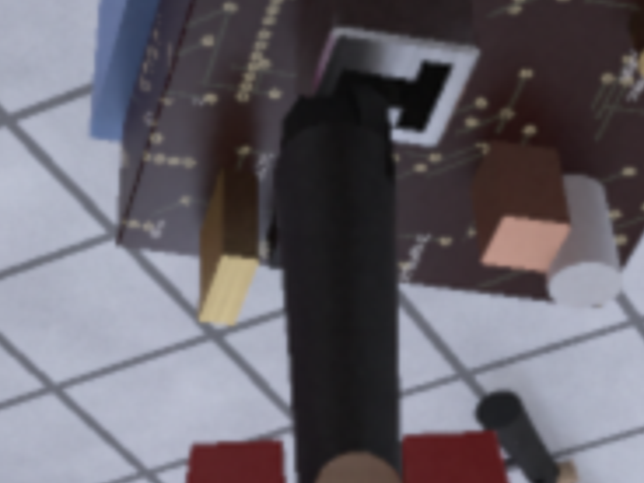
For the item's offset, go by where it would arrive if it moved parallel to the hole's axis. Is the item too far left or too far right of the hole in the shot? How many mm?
Left, 4 mm
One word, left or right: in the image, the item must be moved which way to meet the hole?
right
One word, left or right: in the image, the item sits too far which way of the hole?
left
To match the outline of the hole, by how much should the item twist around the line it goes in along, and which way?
Clockwise, 11.9°.
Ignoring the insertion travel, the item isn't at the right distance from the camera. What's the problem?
It's too far from the camera.
